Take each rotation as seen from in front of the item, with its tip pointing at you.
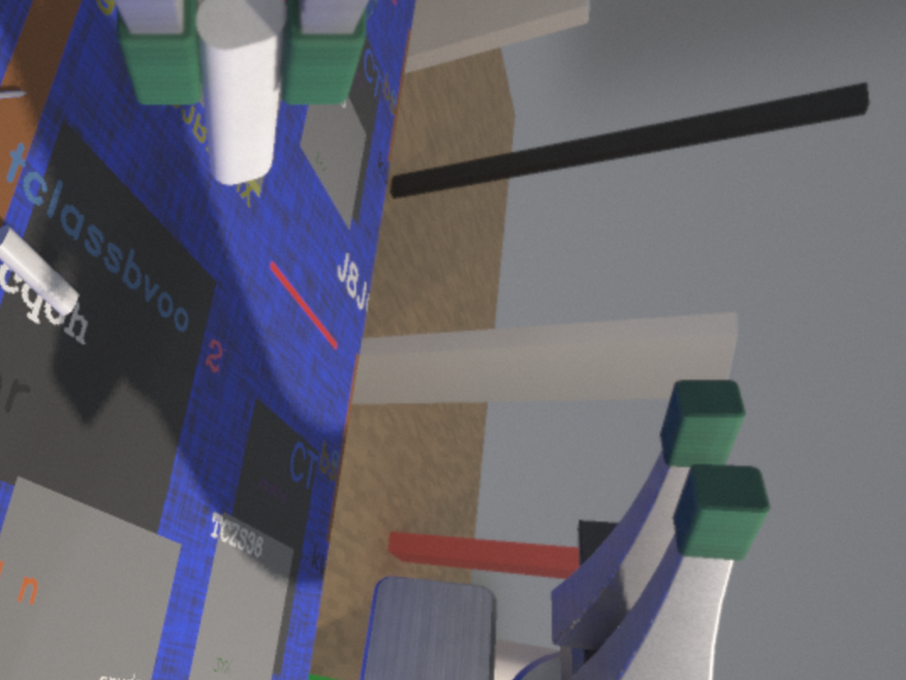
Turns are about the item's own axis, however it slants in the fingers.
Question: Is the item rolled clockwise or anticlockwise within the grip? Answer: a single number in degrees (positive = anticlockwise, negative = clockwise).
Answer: -16
